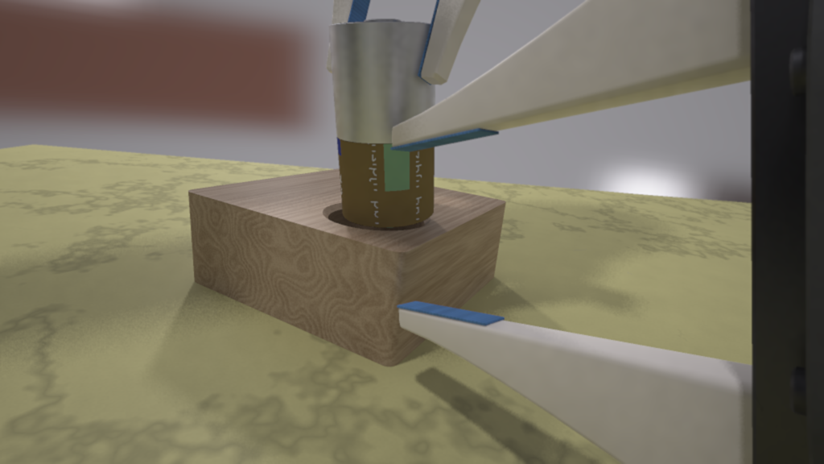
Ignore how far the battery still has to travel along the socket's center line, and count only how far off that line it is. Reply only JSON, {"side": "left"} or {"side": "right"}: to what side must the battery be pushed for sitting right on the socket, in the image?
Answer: {"side": "left"}
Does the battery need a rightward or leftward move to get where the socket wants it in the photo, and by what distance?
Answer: Leftward, 4.1 mm
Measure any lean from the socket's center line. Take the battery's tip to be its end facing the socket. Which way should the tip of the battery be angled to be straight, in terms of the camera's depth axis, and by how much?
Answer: Toward the camera, 4.9°
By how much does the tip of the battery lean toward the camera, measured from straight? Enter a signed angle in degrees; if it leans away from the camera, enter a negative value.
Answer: -4.9°
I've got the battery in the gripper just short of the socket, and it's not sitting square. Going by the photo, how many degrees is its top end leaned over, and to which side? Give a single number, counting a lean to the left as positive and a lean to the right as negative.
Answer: 5.8°
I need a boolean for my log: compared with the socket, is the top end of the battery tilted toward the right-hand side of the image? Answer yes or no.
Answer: no
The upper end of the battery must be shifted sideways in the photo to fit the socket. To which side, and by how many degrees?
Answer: Right, 5.8°
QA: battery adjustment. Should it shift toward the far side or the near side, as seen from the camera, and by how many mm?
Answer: Far side, 2.6 mm
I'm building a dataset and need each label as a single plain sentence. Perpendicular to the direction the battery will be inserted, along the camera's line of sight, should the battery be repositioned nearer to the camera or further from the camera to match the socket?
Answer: It should be repositioned further from the camera.
